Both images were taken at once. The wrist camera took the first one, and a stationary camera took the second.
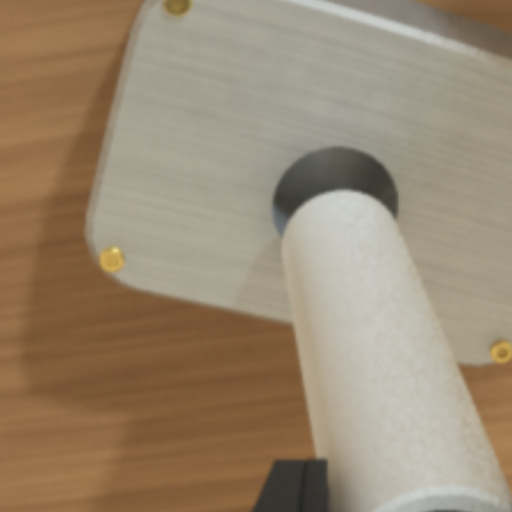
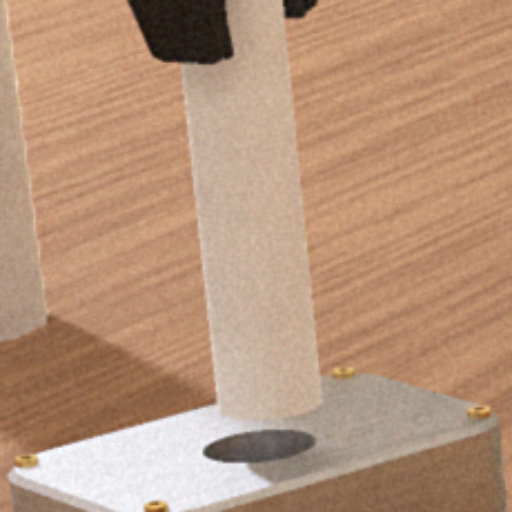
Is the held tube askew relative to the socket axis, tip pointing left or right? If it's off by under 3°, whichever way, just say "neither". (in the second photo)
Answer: neither
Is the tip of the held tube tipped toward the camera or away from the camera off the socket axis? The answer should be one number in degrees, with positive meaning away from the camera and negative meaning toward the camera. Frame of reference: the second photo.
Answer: -1
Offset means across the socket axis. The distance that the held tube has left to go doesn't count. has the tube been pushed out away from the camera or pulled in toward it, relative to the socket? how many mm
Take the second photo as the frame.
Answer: pulled in toward the camera, 2 mm
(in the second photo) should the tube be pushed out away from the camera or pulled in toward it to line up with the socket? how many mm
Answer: pushed out away from the camera, 2 mm
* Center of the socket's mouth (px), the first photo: (335, 206)
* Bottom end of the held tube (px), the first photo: (341, 246)
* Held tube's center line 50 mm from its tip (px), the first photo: (394, 426)
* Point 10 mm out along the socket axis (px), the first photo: (342, 231)
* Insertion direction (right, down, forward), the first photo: [-0.14, -0.57, 0.81]
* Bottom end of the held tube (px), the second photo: (270, 405)
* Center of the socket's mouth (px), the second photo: (259, 446)
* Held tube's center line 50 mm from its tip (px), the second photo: (240, 120)
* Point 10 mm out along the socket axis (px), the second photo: (253, 391)
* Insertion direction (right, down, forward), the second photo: [0.06, 0.94, 0.33]
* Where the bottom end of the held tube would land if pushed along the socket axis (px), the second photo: (275, 448)
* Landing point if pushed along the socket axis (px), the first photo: (336, 227)
